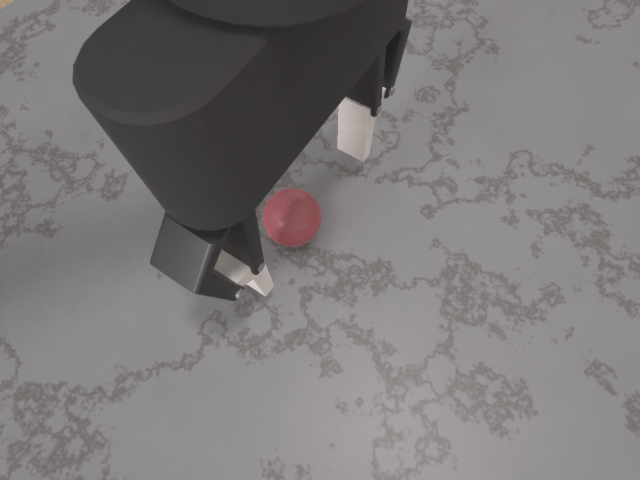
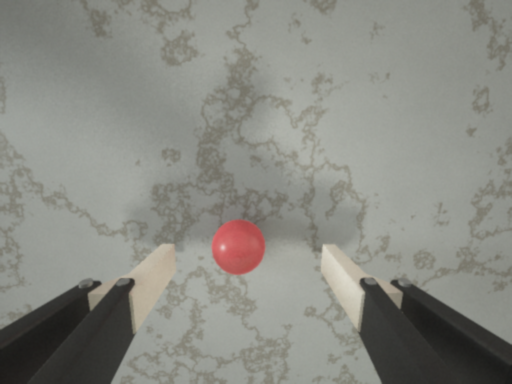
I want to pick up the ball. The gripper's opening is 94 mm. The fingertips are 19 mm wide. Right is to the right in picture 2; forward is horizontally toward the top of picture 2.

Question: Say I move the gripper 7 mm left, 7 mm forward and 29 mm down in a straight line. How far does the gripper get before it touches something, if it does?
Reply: About 22 mm
